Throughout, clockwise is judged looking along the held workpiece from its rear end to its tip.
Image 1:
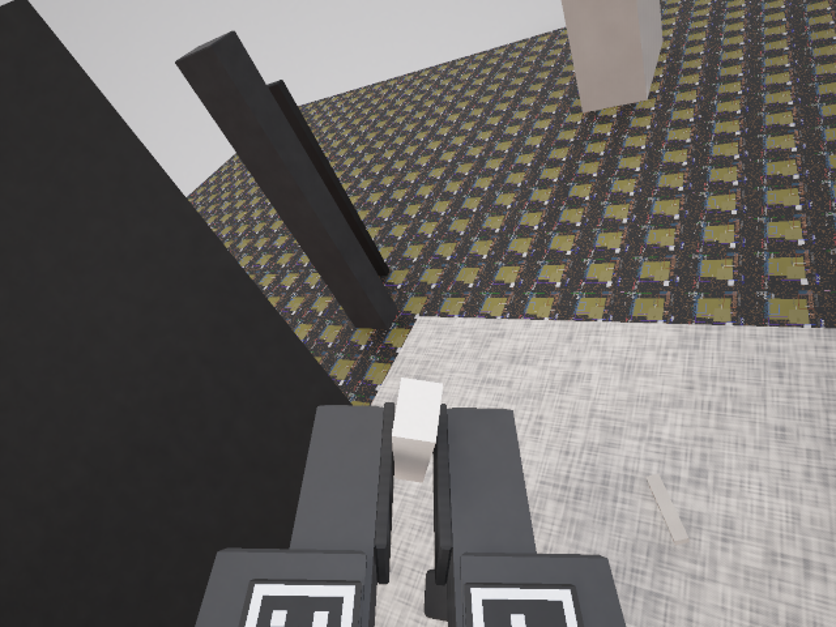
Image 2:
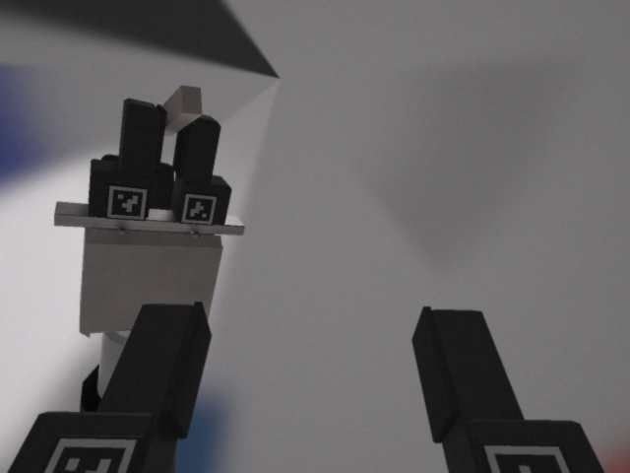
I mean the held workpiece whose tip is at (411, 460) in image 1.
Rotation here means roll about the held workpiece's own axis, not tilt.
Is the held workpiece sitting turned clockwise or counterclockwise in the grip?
clockwise
